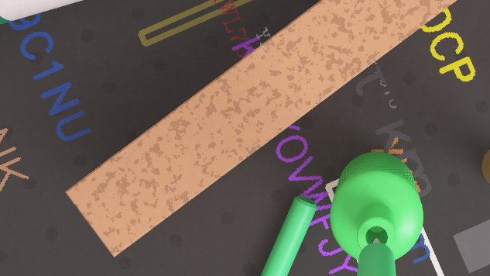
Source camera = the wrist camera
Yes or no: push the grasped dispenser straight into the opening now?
Yes. It's lined up and straight, so push it straight in.
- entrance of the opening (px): [376, 237]
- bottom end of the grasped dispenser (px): [376, 240]
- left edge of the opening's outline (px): [365, 237]
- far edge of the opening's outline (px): [376, 248]
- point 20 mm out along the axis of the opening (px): [376, 257]
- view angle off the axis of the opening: 15.1°
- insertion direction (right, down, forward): [0.00, 0.00, 1.00]
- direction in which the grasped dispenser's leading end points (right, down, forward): [0.00, 0.00, 1.00]
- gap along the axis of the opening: 2.7 mm
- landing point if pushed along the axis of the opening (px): [376, 237]
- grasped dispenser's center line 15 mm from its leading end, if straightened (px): [376, 255]
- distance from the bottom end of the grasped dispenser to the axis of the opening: 0.1 mm
